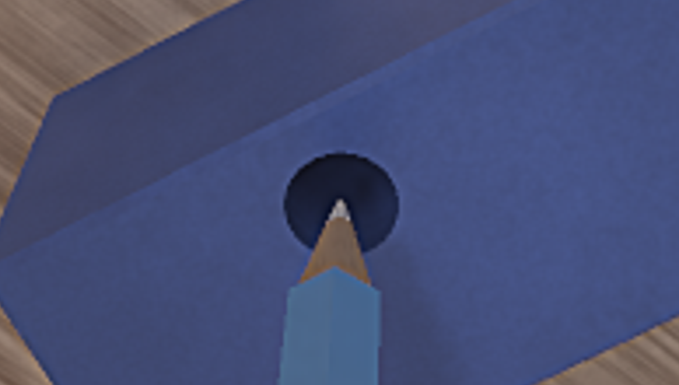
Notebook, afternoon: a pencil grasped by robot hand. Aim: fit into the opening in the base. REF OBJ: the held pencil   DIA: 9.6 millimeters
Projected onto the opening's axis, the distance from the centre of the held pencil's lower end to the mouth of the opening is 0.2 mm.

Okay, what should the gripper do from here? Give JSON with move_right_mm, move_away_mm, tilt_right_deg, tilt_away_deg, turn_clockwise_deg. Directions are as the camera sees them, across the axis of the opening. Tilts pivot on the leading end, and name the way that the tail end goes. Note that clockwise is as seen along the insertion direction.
{"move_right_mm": 0.1, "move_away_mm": 0.1, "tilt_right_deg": 0, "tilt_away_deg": 0, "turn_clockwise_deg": 0}
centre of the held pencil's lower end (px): (340, 205)
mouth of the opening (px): (341, 205)
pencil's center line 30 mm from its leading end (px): (331, 352)
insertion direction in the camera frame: [-0.01, -0.29, 0.96]
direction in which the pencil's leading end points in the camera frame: [-0.01, -0.28, 0.96]
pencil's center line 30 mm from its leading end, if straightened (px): (332, 354)
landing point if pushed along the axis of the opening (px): (340, 204)
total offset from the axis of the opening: 0.0 cm
